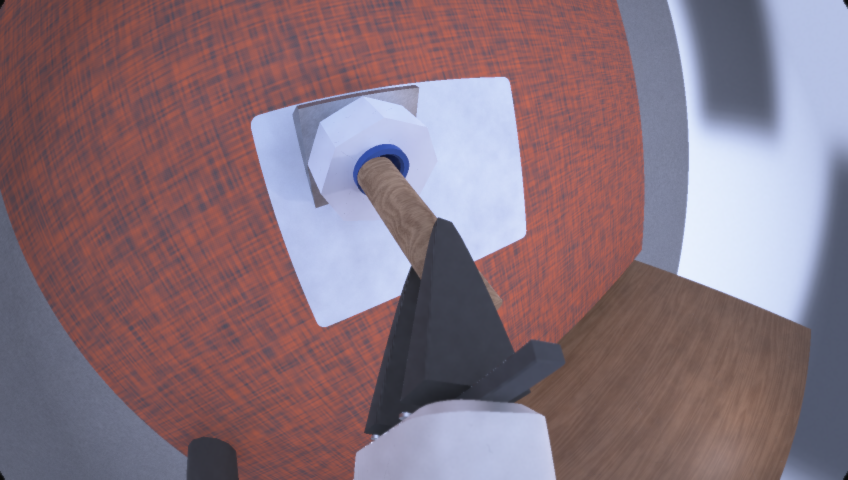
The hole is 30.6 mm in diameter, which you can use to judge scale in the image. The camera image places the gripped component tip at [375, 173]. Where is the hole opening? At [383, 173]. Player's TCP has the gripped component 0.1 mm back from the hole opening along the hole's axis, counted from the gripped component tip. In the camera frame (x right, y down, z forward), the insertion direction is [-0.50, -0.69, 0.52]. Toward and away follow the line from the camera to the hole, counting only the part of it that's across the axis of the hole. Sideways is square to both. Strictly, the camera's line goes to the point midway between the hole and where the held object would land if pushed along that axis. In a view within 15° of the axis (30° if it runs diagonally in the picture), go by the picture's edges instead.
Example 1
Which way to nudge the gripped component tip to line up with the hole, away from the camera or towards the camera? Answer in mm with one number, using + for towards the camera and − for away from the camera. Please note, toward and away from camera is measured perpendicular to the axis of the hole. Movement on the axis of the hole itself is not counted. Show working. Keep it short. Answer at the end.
Tip at [375, 173], hole at [383, 173]
Gap along the axis ≈ 0.1 mm
Pushed straight in, it lands at [375, 173]
Its miss has a component of 5.0 px towards the camera
Scale that way ≈ 0.97 px/mm
Offset = 5.0 / 0.97 = 5.2 mm
So: -5.2
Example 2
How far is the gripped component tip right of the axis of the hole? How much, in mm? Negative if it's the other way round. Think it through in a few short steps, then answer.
Tip at [375, 173], hole at [383, 173]
Gap along the axis ≈ 0.1 mm
Pushed straight in, it lands at [375, 173]
Its miss has a component of 6.3 px left
Scale that way ≈ 1.36 px/mm
Offset = 6.3 / 1.36 = 4.6 mm
So: -4.6
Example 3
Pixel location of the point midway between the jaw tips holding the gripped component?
[429, 244]
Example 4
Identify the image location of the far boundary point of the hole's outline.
[391, 185]
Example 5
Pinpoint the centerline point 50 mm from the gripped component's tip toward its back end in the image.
[407, 218]
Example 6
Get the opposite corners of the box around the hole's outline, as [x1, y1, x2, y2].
[364, 156, 401, 190]
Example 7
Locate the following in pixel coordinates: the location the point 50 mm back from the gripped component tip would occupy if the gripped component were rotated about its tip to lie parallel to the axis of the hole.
[407, 218]
